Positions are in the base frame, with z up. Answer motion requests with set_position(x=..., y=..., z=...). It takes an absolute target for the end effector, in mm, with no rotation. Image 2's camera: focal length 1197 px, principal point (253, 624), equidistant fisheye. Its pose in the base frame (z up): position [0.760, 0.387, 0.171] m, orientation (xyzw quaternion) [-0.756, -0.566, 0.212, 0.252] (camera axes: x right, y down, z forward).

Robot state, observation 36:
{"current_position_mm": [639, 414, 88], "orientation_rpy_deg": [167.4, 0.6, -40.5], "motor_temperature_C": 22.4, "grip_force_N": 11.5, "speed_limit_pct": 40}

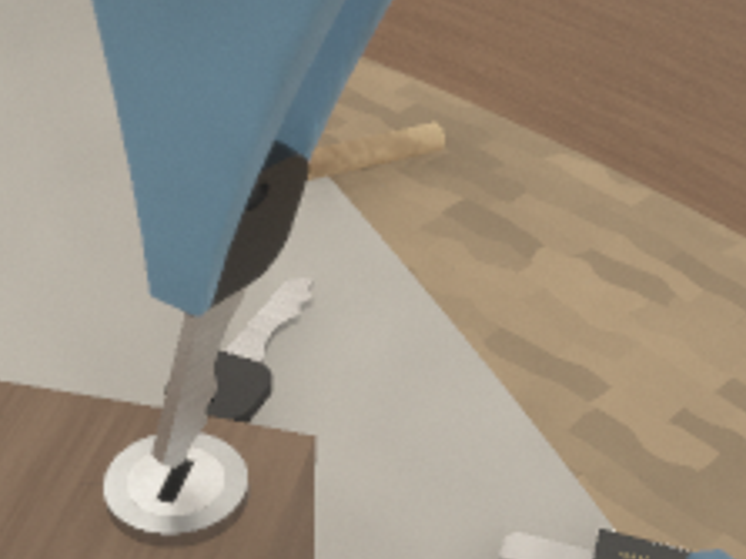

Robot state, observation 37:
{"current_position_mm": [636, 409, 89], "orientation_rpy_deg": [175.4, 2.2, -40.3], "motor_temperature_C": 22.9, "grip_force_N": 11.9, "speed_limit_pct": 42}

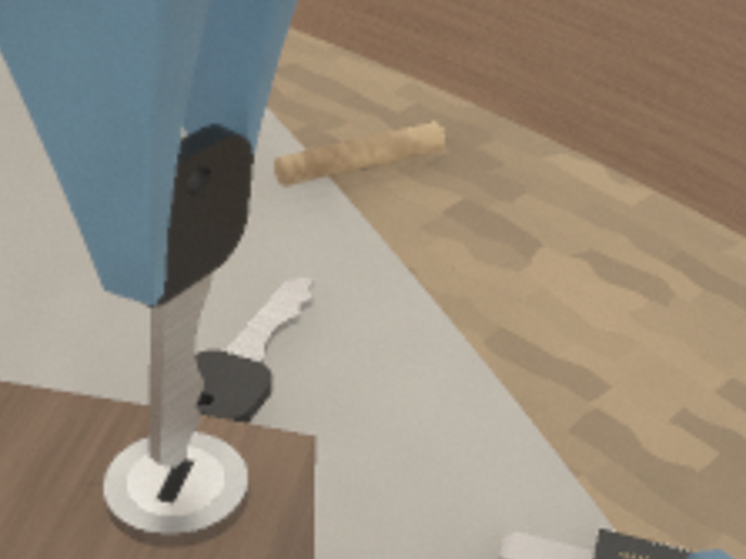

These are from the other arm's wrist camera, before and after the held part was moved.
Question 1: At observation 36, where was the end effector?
[639, 414, 88]

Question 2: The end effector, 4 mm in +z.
set_position(x=636, y=409, z=93)
